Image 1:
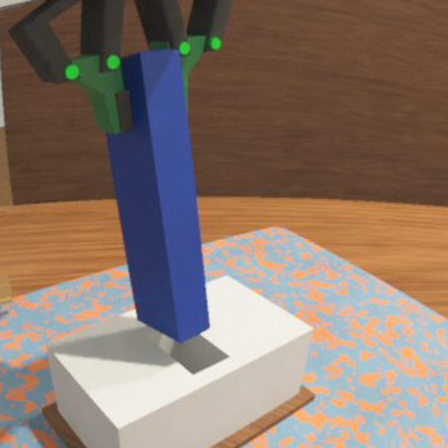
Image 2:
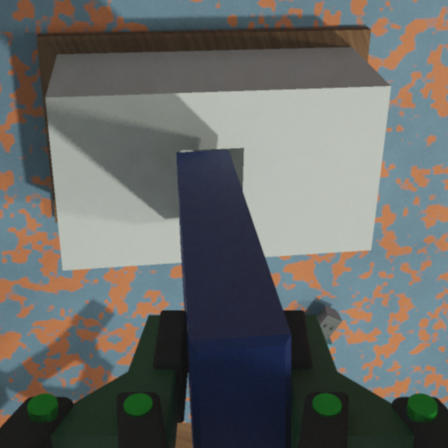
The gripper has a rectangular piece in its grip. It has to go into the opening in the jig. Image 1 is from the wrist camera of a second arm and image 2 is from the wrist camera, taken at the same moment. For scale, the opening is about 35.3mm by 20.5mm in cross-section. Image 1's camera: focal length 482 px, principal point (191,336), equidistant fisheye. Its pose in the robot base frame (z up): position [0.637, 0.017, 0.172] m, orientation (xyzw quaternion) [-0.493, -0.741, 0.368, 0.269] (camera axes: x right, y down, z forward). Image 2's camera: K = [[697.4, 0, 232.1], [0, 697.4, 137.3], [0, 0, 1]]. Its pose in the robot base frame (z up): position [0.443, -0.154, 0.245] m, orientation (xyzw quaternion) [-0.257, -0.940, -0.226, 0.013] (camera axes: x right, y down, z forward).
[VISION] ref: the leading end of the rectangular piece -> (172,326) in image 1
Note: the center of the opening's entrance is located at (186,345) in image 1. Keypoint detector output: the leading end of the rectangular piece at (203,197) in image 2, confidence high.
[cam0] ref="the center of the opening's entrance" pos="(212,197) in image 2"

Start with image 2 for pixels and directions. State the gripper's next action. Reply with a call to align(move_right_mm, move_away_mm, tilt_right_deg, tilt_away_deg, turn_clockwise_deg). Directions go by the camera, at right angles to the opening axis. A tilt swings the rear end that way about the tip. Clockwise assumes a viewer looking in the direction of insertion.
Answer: align(2.5, 5.7, 1, 10, 1)

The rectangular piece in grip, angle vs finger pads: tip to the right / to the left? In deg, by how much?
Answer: left, 5.5 deg

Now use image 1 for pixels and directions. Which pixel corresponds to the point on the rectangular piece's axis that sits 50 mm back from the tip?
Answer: (156,213)

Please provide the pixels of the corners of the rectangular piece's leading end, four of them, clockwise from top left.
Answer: (141,322), (166,311), (206,330), (180,343)

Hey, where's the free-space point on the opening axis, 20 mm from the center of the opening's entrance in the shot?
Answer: (187,306)

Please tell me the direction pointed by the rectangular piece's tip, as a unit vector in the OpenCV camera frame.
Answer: [0.11, 0.87, 0.49]

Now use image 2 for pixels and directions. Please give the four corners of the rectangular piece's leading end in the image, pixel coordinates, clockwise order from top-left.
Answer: (180,154), (224,152), (226,238), (183,240)

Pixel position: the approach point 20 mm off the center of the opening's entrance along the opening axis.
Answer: (219,229)

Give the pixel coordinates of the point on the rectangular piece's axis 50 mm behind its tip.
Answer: (215,265)

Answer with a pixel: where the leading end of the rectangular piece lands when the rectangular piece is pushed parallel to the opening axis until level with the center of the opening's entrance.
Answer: (201,184)

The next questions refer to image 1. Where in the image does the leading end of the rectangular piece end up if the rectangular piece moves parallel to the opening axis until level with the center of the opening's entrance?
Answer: (172,342)

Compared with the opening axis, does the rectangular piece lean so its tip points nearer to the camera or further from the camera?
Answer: nearer

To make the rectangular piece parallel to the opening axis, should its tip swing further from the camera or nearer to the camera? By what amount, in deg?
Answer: further, 6.4 deg
